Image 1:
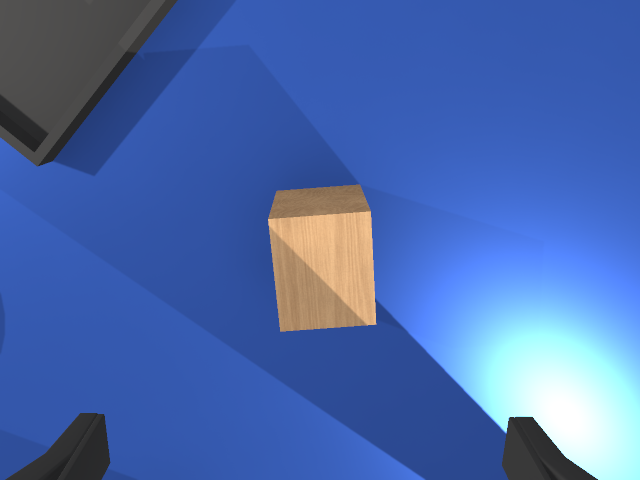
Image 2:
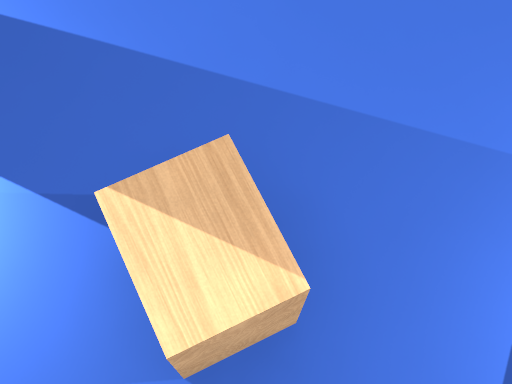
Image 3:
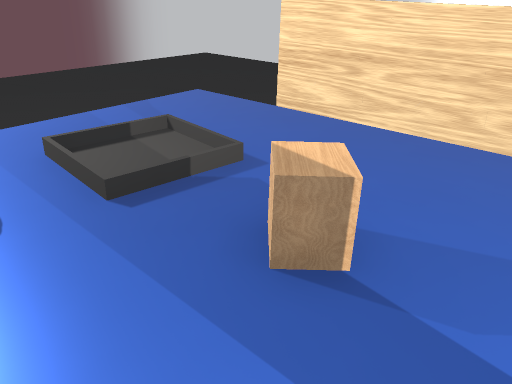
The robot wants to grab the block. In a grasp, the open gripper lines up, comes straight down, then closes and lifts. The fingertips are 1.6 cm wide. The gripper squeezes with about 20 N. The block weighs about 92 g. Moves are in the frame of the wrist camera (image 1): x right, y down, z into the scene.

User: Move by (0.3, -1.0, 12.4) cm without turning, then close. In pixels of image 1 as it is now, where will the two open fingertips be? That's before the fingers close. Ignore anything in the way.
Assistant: (211, 327) and (427, 330)

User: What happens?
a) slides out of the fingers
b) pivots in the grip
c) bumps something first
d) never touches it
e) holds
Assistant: a
